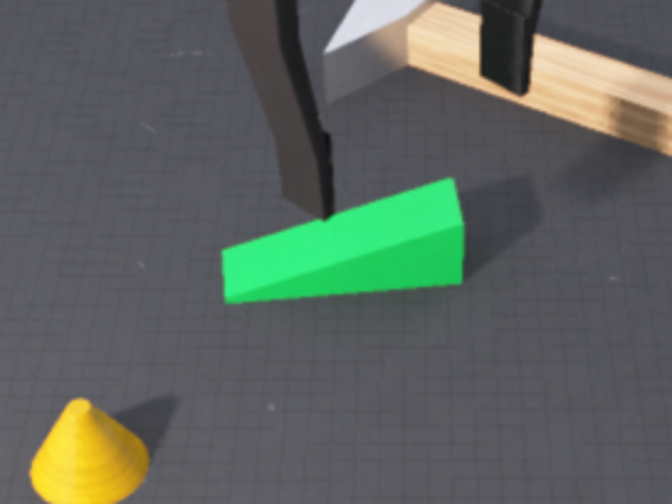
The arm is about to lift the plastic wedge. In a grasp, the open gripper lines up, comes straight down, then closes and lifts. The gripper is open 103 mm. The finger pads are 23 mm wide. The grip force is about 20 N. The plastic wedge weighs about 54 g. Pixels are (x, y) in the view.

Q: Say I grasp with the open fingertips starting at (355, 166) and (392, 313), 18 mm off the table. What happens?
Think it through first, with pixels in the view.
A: Way in: clear.
The fingers overlap it by 8 mm from their tips.
Width at the pads: 33 mm
Once gripped, the pads press on it head-on.
Weight: about 54 g
Center of mass: (372, 247), 0 mm horizontally from the middle of where it's gripped
The pads can hold that.
Answer: It's held firmly, and lifts cleanly.
